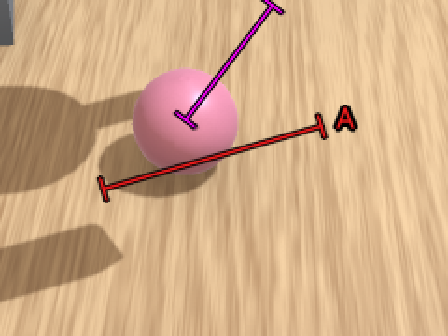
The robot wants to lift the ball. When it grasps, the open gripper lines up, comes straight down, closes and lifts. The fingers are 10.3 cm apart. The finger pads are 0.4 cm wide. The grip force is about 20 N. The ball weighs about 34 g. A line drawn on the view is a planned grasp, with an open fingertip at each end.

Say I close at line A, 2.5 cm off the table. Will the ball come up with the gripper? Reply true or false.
false
